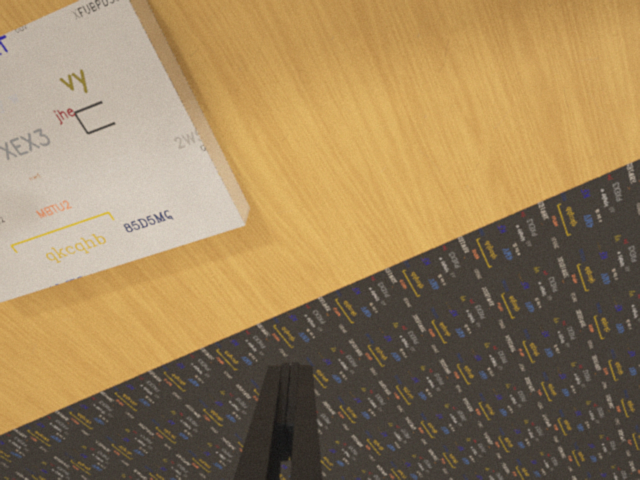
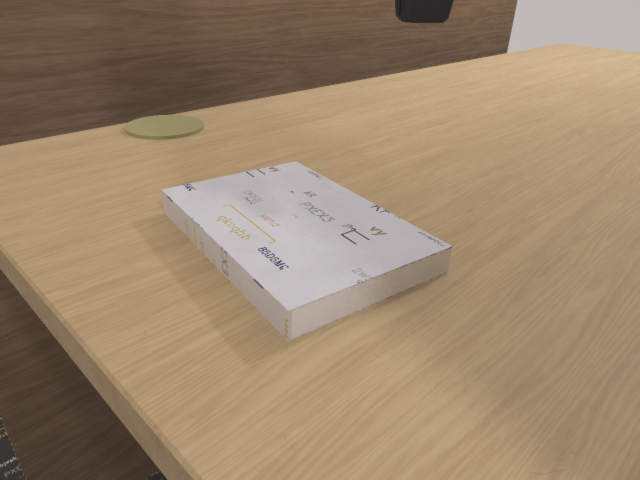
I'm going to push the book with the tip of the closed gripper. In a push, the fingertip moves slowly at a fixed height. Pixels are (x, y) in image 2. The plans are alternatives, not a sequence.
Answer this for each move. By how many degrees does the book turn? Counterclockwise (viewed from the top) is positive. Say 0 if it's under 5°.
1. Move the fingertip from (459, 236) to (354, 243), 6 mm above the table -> -15
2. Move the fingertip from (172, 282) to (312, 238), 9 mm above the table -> 18
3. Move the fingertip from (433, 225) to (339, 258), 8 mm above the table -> -28
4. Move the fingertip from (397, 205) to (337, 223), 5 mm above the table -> 0
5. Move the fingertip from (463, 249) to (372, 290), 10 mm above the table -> -28
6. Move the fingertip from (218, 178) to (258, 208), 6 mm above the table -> 0
